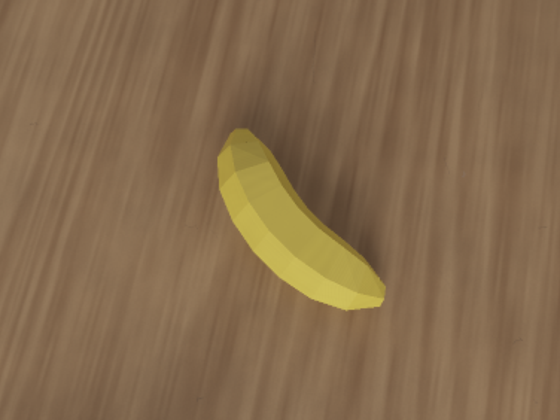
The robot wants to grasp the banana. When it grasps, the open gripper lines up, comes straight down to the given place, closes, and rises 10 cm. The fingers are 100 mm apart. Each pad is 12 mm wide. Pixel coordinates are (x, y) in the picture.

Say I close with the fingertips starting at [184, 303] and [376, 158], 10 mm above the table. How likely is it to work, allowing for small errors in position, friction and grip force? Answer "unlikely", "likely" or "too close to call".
too close to call
